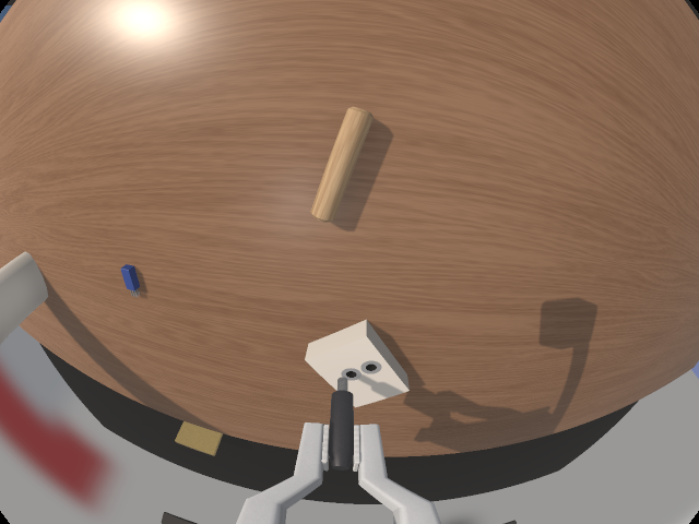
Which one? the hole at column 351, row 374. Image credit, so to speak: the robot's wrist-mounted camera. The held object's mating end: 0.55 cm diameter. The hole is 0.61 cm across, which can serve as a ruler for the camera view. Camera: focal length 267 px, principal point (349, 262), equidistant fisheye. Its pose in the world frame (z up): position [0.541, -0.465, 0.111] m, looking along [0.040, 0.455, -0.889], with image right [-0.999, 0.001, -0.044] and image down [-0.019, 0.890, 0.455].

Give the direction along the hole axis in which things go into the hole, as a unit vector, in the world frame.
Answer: [0.00, 0.00, -1.00]

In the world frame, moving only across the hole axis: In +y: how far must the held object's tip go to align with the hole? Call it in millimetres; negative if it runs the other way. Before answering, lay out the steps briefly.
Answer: Move right ≈ 4.5 mm, along [-1.00, 0.05, 0.00]
Move away from the camera ≈ 5.6 mm, along [0.05, 1.00, 0.00]
y: 4.5 × 0.05 + 5.6 × 1.0 = 5.8 mm
Final answer: 5.8

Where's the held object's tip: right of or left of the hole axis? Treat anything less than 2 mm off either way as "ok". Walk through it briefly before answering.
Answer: Tip at (342, 379), hole at (351, 374)
Gap along the axis ≈ 8.0 mm
Pushed straight in, it lands at (343, 367)
Its miss has a component of 8.0 px left
Scale that way ≈ 1.79 px/mm
Offset = 8.0 / 1.79 = 4.5 mm
Final answer: Left

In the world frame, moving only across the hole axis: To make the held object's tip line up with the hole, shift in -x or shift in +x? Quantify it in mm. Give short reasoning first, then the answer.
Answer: Move right ≈ 4.5 mm, along [-1.00, 0.05, 0.00]
Move away from the camera ≈ 5.6 mm, along [0.05, 1.00, 0.00]
x: 4.5 × -1.0 + 5.6 × 0.05 = -4.2 mm
Final answer: 4.2 mm -x

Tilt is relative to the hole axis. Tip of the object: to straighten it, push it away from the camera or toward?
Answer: Away

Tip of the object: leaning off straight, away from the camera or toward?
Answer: Toward

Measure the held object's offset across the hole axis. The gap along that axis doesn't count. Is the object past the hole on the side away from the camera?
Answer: No

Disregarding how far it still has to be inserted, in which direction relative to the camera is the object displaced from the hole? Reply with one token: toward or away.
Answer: toward

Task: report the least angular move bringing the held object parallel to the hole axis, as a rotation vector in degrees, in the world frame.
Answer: [2, 2, 0]

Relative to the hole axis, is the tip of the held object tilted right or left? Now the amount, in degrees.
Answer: 2° left

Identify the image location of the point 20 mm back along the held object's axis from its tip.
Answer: (342, 411)

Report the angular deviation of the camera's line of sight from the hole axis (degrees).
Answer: 51

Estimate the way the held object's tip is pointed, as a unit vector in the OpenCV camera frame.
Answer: [0.00, -0.49, 0.87]

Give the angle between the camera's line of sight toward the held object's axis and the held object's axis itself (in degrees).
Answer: 54

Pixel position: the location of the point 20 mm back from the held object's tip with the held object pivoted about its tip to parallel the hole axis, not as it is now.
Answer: (340, 410)
